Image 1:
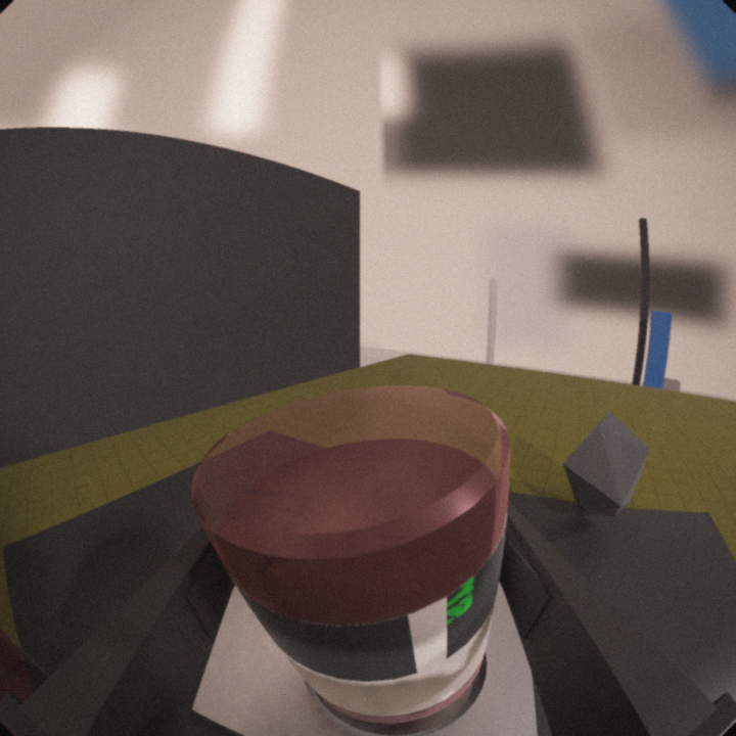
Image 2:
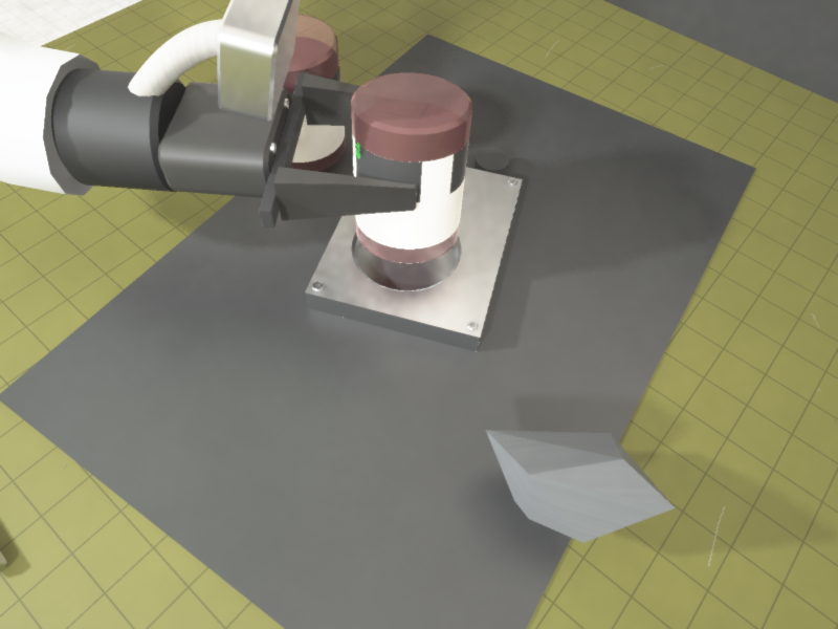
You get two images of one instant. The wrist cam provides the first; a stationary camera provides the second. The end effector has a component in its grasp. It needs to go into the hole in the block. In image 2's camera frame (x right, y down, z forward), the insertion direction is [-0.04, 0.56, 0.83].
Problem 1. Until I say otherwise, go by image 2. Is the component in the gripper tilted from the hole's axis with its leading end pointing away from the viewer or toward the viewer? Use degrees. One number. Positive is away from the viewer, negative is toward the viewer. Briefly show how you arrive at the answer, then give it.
Leading end at (407, 231)
50 mm back along its center line: (410, 155)
If it were straight, that would be at (409, 165)
The difference has a component of 10.5 px away from the viewer
At about 1.34 px/mm, that's 10.5 / 1.34 = 7.8 mm
Its top leans asin(7.8 / 50) = 9° that way, so its leading end points toward the viewer
Answer: -9
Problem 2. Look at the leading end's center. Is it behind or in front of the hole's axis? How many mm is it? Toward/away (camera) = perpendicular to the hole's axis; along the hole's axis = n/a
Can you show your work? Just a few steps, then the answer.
Image 2: leading end at (407, 231), hole at (406, 247)
Image 1: leading end at (393, 646), hole at (395, 659)
Let g be the gap along the axis, d the offset away from image 2's camera, and s the offset to the right in image 2
s ≈ 0.1 mm
In image 2 it looks 8.9 mm out along the axis: 0.65 g + 0.76 d = 8.9
In image 1 it looks -1.6 mm across the axis (right is positive): -0.97 d - 0.23 s = -1.6
Solving: g = 11.8 mm, d = 1.6 mm
Answer: 1.6 mm behind
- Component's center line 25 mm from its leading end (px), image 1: (383, 609)
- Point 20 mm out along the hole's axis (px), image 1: (399, 635)
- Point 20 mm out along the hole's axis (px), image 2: (407, 224)
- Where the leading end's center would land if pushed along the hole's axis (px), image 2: (406, 245)
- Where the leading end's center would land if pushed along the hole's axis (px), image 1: (391, 660)
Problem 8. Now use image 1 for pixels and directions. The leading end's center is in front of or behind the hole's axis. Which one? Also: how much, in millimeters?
0.3 mm in front
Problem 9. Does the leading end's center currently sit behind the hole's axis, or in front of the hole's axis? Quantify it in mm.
0.3 mm in front
